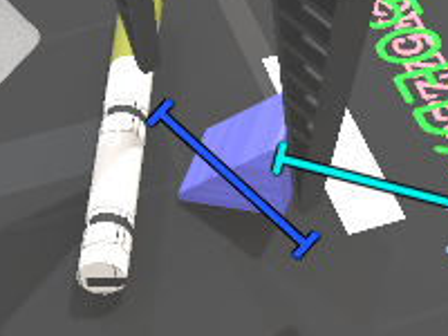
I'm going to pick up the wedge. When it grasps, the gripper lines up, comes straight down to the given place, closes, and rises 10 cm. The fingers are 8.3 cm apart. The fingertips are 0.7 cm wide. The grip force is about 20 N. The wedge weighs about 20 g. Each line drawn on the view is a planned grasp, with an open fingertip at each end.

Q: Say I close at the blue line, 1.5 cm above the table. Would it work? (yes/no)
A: no
